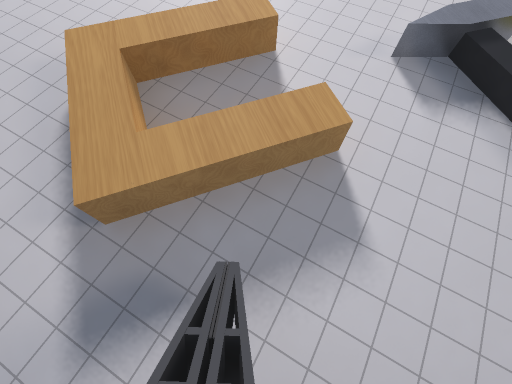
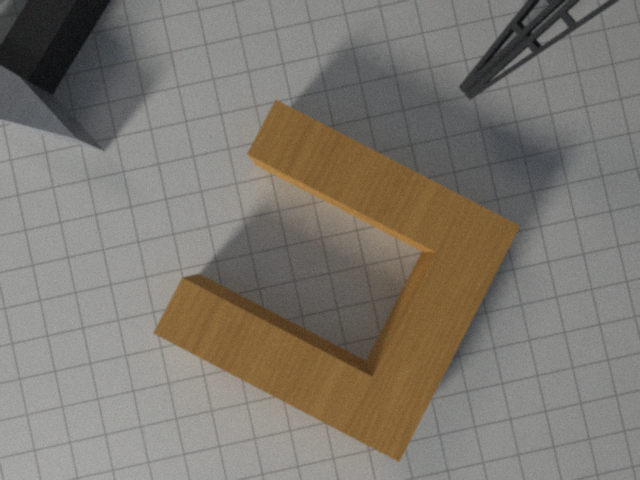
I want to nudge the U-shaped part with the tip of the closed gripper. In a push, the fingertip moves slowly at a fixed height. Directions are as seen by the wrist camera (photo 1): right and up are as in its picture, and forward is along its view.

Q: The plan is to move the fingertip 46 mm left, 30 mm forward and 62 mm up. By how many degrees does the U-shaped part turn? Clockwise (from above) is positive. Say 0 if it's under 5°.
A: 13

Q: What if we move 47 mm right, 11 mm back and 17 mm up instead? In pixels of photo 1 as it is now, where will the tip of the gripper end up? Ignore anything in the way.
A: (367, 239)

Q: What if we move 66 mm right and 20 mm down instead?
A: (406, 334)

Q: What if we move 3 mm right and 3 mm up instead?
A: (235, 272)
